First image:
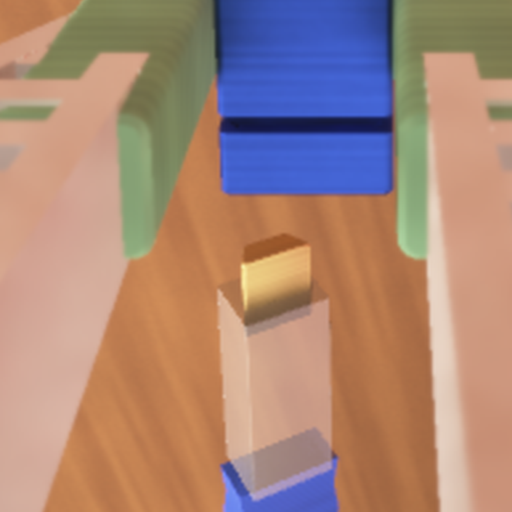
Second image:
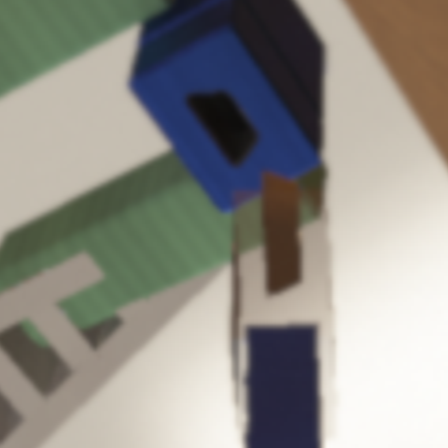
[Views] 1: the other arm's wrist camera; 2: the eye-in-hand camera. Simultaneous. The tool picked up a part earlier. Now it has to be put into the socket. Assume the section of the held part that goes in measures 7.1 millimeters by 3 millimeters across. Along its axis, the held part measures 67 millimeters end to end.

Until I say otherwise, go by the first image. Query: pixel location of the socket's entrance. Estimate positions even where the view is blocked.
[310, 165]
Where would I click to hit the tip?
[270, 246]
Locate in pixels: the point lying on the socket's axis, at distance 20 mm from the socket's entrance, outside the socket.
[314, 350]
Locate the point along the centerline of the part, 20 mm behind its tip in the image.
[277, 412]
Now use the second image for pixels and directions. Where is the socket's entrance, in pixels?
[226, 124]
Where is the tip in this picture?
[282, 207]
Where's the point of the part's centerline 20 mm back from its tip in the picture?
[284, 341]
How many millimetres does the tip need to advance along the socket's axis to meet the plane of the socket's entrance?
10.7 mm
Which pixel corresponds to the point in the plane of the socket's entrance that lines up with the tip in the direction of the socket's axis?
[285, 144]
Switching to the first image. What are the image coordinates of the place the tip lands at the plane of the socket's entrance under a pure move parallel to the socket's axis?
[267, 147]
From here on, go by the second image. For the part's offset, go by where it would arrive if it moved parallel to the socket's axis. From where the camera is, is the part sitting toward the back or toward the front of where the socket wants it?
back
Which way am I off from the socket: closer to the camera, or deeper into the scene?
Deeper into the scene.
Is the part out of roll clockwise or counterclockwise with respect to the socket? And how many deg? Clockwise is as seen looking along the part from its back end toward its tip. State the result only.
29 deg clockwise
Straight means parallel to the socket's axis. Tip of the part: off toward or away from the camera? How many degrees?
Away, 2°
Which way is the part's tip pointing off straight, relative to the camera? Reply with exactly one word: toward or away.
away
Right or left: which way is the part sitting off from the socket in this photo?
right
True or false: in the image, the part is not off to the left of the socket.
True
